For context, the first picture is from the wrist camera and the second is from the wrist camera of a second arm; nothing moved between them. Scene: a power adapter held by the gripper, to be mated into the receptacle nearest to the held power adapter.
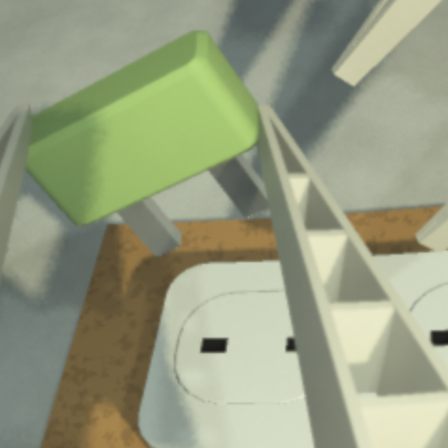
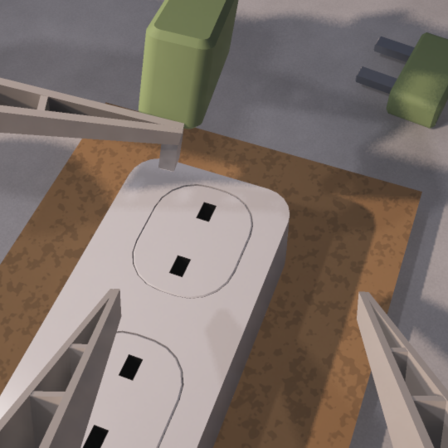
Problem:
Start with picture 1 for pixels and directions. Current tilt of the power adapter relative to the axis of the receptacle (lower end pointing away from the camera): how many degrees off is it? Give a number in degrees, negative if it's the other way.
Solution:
-12
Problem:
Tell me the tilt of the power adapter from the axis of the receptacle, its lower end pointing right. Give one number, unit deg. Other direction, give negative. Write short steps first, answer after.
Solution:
Lower end at (213, 227)
30 mm back along its center line: (133, 127)
If it were straight, that would be at (176, 126)
The difference has a component of 41.1 px left
At about 5.24 px/mm, that's 41.1 / 5.24 = 7.8 mm
Its top leans asin(7.8 / 30) = 15° that way, so its lower end points right
Answer: 15
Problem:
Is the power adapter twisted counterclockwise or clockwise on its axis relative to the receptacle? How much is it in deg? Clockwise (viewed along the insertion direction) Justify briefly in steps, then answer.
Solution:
Across its lower end, its midline runs from (157, 251) to (272, 201)
Matched to the receptacle, that would run from (159, 243) to (272, 209)
So it's rolled about 10° counterclockwise
Answer: counterclockwise, 10°
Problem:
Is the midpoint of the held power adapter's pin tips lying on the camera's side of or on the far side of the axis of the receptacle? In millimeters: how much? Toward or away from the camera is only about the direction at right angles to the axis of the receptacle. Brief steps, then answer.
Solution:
Picture 1: lower end at (213, 227), receptacle at (256, 344)
Picture 2: lower end at (178, 141), receptacle at (193, 238)
Let g be the gap along the axis, d the offset away from picture 1's camera, and s the offset to the right in picture 1
s ≈ 0.2 mm
In picture 1 it looks 26.3 mm out along the axis: 0.56 g + 0.83 d = 26.3
In picture 2 it looks -0.9 mm across the axis (right is positive): 1.0 d - 0.08 s = -0.9
Solving: g = 48.3 mm, d = -0.9 mm
Answer: camera's side, 0.9 mm
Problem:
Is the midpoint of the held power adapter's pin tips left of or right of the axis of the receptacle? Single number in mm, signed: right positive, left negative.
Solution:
0.2
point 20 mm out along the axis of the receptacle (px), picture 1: (239, 300)
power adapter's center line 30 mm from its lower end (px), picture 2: (193, 36)
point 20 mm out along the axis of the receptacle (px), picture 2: (189, 202)
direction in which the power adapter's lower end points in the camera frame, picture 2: [-0.18, 0.75, 0.64]
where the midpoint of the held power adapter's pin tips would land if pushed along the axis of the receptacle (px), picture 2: (190, 238)
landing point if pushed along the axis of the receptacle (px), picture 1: (258, 347)
